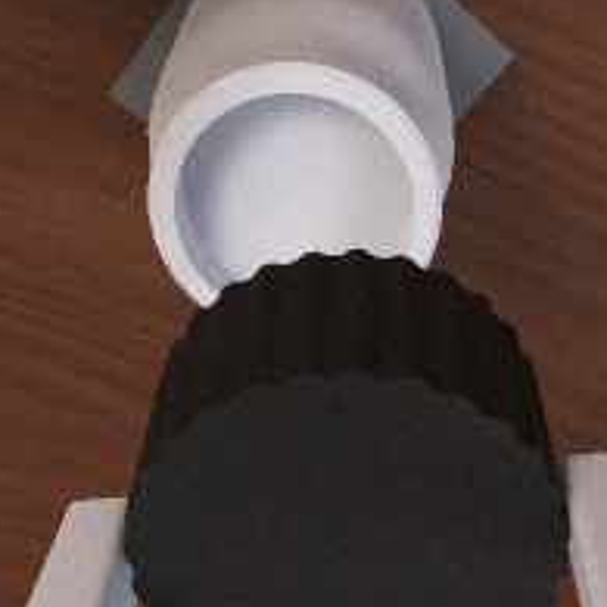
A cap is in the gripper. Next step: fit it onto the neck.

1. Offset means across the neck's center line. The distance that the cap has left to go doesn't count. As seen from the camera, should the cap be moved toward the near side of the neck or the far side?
near
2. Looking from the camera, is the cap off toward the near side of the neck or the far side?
Far side
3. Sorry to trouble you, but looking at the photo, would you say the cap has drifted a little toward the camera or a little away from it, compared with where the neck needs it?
away
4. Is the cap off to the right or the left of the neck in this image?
The right
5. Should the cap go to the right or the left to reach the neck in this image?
The left
